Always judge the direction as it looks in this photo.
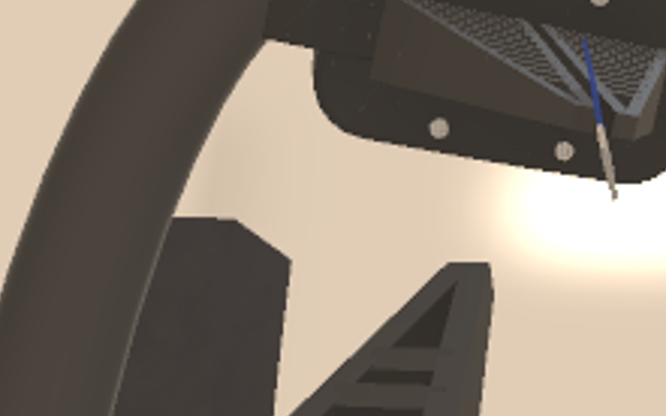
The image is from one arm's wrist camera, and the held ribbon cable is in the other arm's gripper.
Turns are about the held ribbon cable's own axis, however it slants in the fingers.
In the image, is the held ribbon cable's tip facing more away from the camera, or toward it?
toward

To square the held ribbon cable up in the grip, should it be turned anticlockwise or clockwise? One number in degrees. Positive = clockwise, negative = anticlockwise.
29.9
